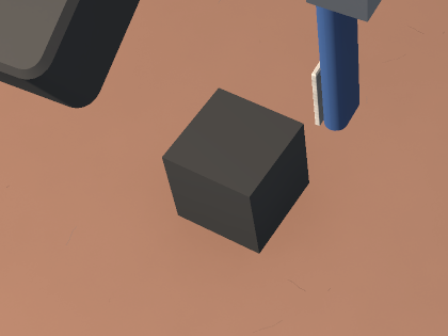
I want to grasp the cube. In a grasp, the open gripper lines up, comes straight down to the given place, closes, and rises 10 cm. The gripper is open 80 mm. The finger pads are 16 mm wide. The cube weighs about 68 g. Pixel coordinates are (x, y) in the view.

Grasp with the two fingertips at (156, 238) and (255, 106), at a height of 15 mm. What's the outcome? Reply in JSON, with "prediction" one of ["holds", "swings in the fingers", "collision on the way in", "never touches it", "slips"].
{"prediction": "holds"}
